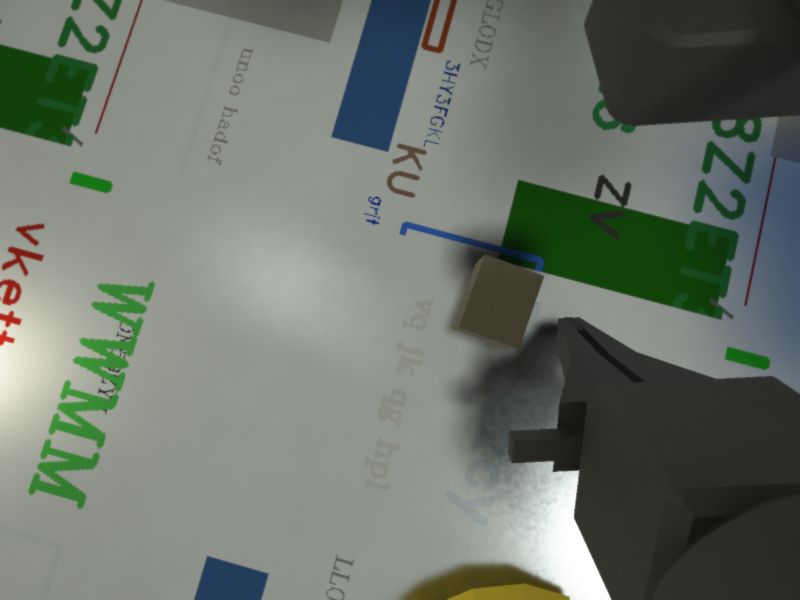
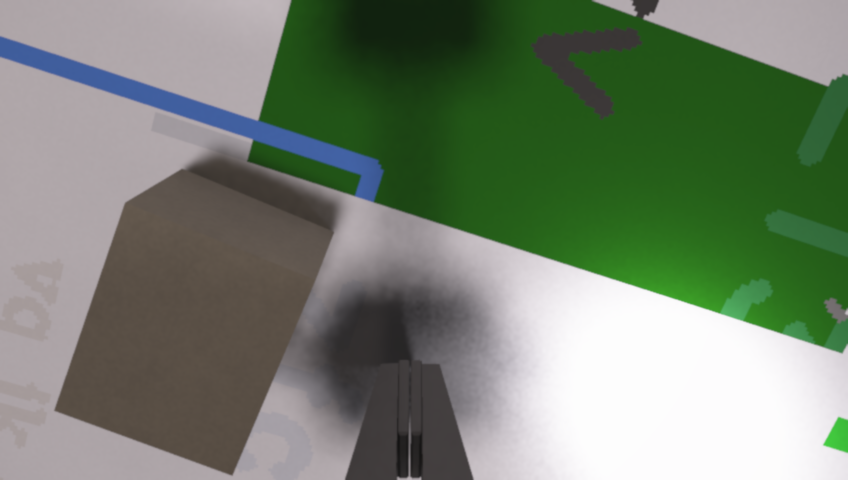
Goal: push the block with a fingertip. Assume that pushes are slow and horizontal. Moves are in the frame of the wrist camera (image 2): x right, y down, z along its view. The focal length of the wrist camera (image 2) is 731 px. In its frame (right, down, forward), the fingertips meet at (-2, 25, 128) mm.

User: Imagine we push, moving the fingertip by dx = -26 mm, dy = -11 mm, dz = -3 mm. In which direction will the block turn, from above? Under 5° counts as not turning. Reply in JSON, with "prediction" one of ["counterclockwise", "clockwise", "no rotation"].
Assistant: {"prediction": "no rotation"}

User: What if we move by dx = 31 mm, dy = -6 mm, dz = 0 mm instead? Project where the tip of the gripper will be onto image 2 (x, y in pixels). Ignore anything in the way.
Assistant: (585, 347)

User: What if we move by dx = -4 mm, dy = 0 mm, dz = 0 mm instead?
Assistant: (385, 383)

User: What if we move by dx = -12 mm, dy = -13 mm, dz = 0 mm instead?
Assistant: (339, 311)
